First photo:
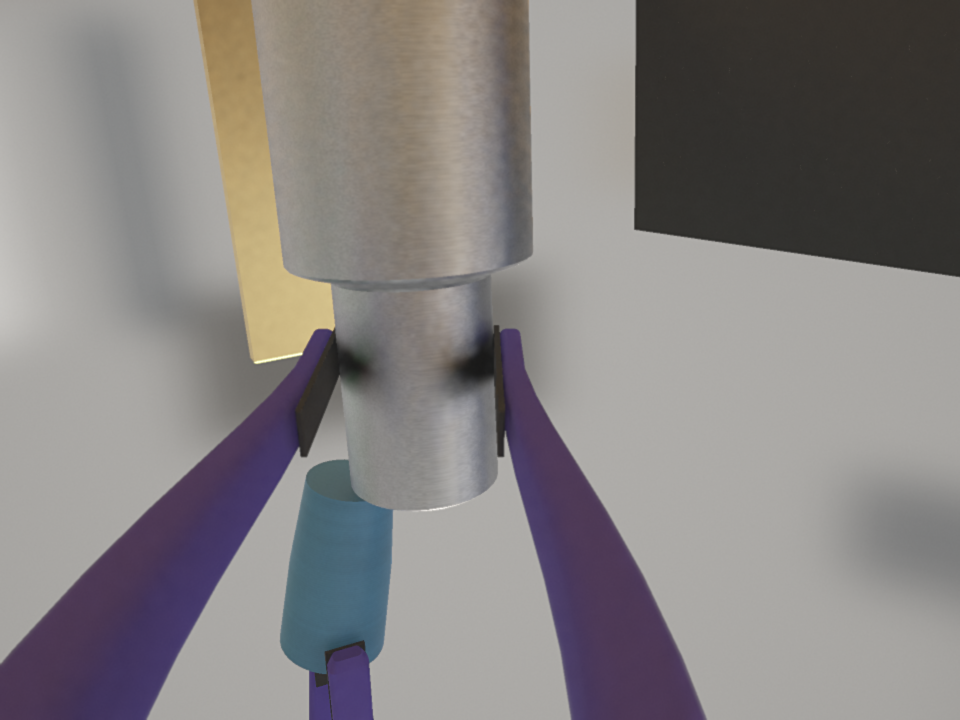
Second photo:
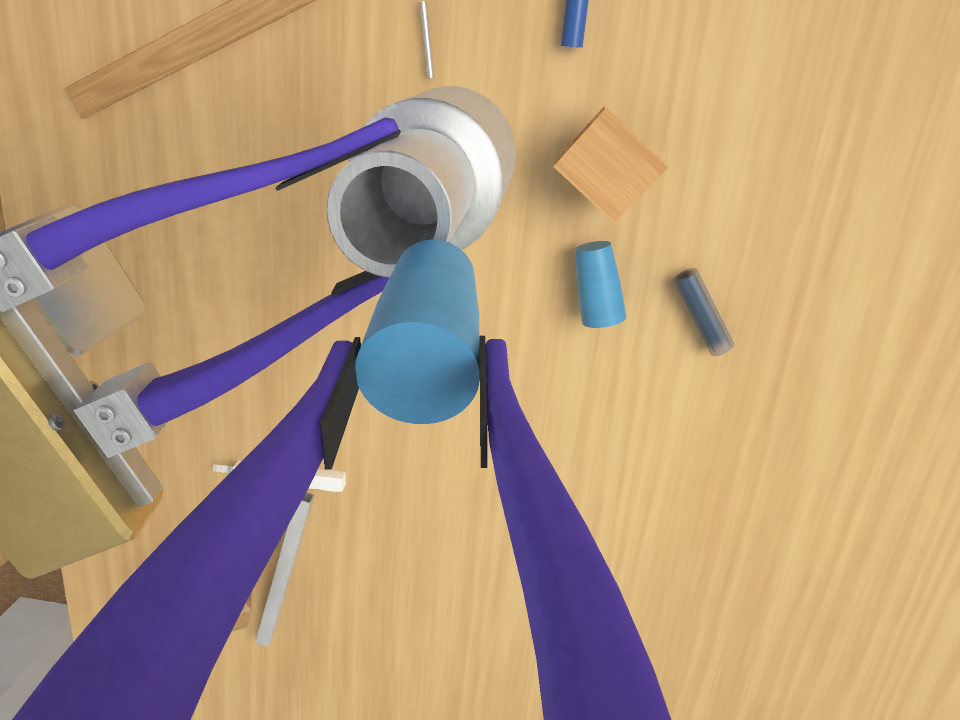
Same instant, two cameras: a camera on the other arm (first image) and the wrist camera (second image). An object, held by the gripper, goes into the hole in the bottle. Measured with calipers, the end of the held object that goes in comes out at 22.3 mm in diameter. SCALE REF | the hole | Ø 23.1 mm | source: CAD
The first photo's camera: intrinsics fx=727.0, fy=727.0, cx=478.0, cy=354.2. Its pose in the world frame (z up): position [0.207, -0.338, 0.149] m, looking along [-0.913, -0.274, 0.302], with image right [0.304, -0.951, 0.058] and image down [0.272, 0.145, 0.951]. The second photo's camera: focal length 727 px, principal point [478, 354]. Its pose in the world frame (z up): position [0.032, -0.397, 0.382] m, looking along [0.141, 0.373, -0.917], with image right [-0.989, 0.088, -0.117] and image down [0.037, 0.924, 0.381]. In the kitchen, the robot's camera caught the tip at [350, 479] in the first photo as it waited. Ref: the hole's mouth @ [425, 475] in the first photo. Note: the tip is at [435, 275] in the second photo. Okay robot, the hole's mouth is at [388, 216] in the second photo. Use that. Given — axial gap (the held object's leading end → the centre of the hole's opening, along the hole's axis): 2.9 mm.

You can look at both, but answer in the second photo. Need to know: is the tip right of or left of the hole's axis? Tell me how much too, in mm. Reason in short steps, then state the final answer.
Tip at [435, 275], hole at [388, 216]
Gap along the axis ≈ 2.9 mm
Pushed straight in, it lands at [437, 272]
Its miss has a component of 46.7 px right
Scale that way ≈ 4.18 px/mm
Offset = 46.7 / 4.18 = 11.2 mm
Final answer: right, 11.2 mm
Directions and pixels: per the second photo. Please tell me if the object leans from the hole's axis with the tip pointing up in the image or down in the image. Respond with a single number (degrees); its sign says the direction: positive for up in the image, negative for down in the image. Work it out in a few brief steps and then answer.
Tip at [435, 275]
30 mm back along its center line: [422, 345]
If it were straight, that would be at [409, 321]
The difference has a component of 24.3 px down in the image
At about 4.67 px/mm, that's 24.3 / 4.67 = 5.2 mm
Its tail end leans asin(5.2 / 30) = 10° that way, so its tip points up in the image
Final answer: +10
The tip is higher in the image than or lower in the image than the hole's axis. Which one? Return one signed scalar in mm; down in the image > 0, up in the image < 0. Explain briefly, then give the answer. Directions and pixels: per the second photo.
Tip at [435, 275], hole at [388, 216]
Gap along the axis ≈ 2.9 mm
Pushed straight in, it lands at [437, 272]
Its miss has a component of 54.3 px down in the image
Scale that way ≈ 4.15 px/mm
Offset = 54.3 / 4.15 = 13.1 mm
Final answer: +13.1
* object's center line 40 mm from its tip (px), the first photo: [333, 634]
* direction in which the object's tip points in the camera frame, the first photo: [0.15, -0.94, -0.30]
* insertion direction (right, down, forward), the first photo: [-0.04, -0.95, -0.30]
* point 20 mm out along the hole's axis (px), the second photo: [366, 238]
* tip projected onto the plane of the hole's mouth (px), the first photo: [349, 467]
